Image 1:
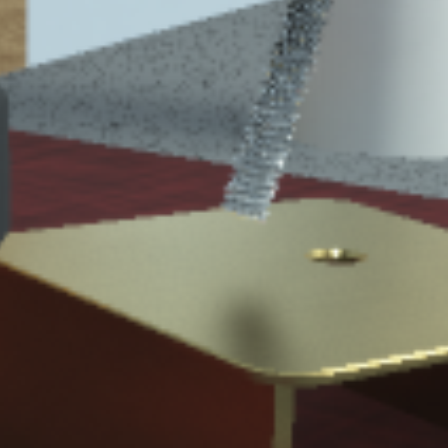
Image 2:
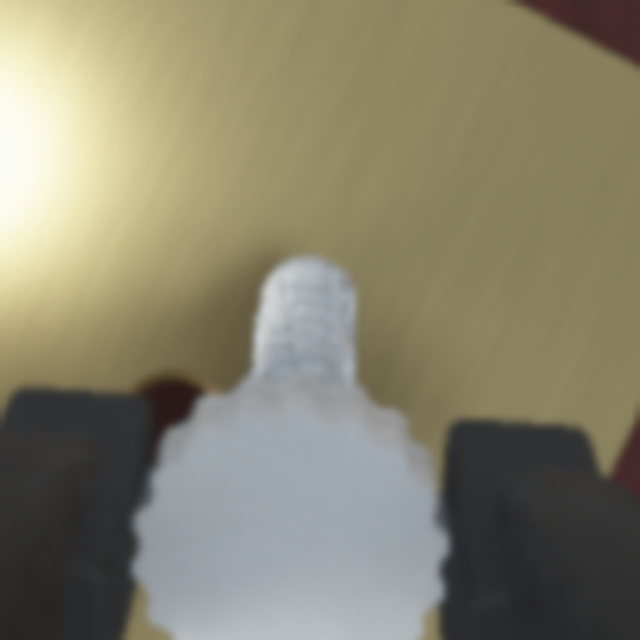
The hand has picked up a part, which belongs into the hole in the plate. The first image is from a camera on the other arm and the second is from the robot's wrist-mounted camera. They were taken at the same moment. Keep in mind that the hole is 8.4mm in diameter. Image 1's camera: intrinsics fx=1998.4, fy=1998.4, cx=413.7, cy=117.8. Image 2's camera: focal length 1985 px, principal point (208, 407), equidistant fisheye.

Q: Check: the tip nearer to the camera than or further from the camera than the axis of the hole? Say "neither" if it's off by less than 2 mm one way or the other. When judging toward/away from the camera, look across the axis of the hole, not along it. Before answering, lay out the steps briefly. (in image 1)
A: Tip at (242, 215), hole at (336, 256)
Gap along the axis ≈ 7.4 mm
Pushed straight in, it lands at (241, 261)
Its miss has a component of 7.7 px nearer to the camera
Scale that way ≈ 1.44 px/mm
Offset = 7.7 / 1.44 = 5.3 mm
=> Nearer
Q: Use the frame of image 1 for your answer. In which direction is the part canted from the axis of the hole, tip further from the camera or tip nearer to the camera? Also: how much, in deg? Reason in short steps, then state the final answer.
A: If it were straight, the part would be seen about 78° from end-on
It's seen about 84° from end-on
Its tail end leans 84 - 78 = 6° further from the camera, so its tip points nearer to the camera
=> 6° nearer
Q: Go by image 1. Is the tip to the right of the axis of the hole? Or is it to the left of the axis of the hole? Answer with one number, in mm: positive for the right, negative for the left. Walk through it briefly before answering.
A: Tip at (242, 215), hole at (336, 256)
Gap along the axis ≈ 7.4 mm
Pushed straight in, it lands at (241, 261)
Its miss has a component of 94.4 px to the left
Scale that way ≈ 6.25 px/mm
Offset = 94.4 / 6.25 = 15.1 mm
=> -15.1
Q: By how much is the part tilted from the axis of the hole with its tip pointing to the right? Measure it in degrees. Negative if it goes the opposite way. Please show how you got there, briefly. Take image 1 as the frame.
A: Tip at (242, 215)
30 mm back along its center line: (300, 34)
If it were straight, that would be at (249, 27)
The difference has a component of 51.3 px to the right
At about 6.4 px/mm, that's 51.3 / 6.4 = 8.0 mm
Its tail end leans asin(8.0 / 30) = 15° that way, so its tip points to the left
=> -15
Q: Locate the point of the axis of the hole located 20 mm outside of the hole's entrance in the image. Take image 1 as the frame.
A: (341, 134)
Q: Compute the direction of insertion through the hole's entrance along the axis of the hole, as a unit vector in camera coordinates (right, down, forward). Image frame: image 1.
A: [-0.05, 0.99, 0.16]
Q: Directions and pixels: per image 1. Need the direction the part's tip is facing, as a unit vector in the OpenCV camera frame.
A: [-0.30, 0.95, 0.03]
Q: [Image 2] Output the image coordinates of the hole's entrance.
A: (174, 425)
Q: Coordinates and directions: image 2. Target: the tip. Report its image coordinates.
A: (308, 299)
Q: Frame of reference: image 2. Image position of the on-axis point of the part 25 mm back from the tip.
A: (301, 396)
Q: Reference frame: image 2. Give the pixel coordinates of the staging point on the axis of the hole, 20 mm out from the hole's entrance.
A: (200, 459)
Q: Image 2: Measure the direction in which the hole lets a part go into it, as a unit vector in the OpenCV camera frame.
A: [-0.12, -0.13, 0.98]
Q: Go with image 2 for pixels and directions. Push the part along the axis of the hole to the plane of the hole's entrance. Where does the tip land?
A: (294, 292)
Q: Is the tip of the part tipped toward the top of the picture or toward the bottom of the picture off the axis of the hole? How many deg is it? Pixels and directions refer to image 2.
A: 13° up
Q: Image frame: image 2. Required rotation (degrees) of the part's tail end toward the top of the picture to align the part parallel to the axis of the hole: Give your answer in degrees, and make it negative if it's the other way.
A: 13
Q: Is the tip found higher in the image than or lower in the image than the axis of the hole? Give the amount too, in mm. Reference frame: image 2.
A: 11.8 mm higher
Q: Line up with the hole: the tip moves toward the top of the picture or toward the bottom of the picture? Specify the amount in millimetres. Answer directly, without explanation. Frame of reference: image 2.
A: 11.8 mm down
